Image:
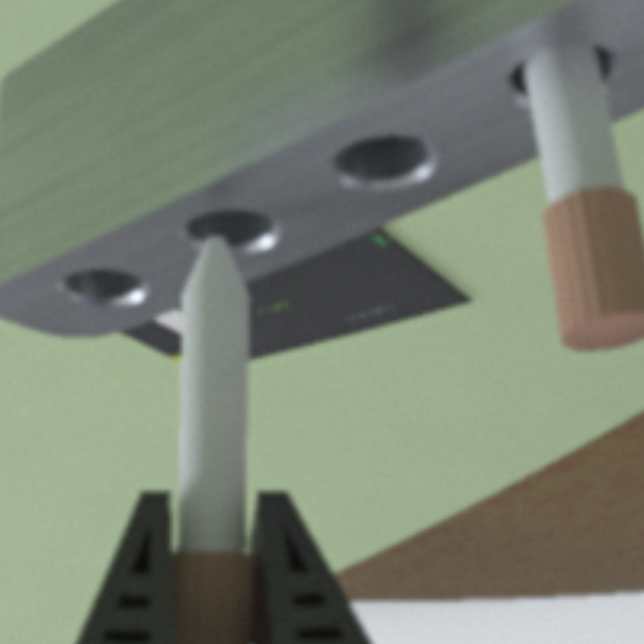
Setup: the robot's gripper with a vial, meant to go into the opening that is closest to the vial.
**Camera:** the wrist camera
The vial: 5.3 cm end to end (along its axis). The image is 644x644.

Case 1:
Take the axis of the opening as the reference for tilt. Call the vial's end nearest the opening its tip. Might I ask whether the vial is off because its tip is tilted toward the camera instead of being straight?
Yes
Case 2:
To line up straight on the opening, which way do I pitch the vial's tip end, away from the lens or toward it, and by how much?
Away from the lens, 7°
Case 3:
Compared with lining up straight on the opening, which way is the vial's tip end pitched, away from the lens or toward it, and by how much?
Toward the lens, 7°
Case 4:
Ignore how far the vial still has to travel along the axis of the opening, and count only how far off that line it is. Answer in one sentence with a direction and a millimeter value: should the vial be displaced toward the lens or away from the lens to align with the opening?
It should be displaced 4.6 mm away from the lens.
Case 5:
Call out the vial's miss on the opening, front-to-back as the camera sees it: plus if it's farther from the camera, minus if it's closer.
-4.6 mm
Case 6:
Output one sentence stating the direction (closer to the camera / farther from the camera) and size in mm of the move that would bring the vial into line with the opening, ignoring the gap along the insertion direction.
Move it 4.6 mm farther from the camera.
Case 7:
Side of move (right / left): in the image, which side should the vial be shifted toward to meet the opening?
Right
